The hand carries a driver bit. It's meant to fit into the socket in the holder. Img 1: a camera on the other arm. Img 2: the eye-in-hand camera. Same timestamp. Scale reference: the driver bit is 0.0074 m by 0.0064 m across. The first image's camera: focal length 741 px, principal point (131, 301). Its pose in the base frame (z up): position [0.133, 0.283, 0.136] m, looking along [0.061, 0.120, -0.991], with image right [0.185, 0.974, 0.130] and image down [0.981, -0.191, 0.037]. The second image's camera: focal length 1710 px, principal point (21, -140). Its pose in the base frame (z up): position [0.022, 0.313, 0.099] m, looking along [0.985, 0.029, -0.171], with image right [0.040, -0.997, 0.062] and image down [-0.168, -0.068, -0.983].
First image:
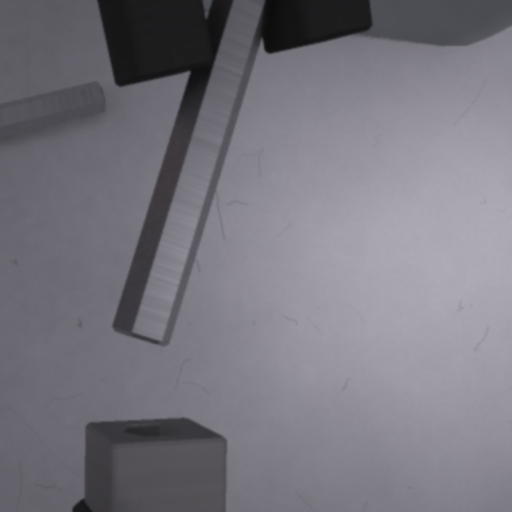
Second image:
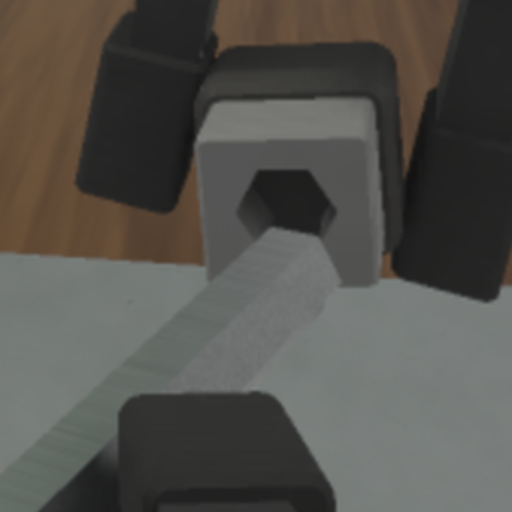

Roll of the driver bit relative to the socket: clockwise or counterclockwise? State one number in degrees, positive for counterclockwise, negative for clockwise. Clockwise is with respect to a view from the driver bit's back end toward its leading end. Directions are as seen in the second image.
-5
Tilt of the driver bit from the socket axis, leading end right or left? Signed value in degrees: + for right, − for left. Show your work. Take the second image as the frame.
Leading end at (296, 269)
30 mm back along its center line: (106, 460)
If it were straight, that would be at (253, 468)
The difference has a component of 147.0 px left
At about 17.38 px/mm, that's 147.0 / 17.38 = 8.5 mm
Its back end leans asin(8.5 / 30) = 16° that way, so its leading end points right
Answer: 16
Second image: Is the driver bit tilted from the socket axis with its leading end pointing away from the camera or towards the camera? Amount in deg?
Towards, 6°
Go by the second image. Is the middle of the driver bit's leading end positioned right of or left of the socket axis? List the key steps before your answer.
Leading end at (296, 269), socket at (286, 212)
Gap along the axis ≈ 10.8 mm
Pushed straight in, it lands at (307, 218)
Its miss has a component of 22.5 px right
Scale that way ≈ 12.7 px/mm
Offset = 22.5 / 12.7 = 1.8 mm
Answer: Right
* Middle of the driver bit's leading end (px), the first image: (139, 339)
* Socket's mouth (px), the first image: (153, 429)
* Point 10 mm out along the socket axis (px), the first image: (154, 346)
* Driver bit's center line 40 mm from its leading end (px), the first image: (234, 27)
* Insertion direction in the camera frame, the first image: [-0.01, 1.00, 0.04]
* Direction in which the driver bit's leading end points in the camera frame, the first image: [-0.29, 0.95, -0.07]
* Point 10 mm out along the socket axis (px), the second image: (274, 259)
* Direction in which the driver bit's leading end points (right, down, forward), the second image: [0.51, -0.18, 0.84]
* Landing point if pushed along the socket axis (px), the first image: (138, 429)
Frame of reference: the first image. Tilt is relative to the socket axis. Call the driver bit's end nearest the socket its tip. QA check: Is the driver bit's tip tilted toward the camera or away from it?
The tip is tilted 6° toward the camera.
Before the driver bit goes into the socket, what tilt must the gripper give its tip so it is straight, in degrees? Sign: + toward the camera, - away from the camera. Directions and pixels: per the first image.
-6°
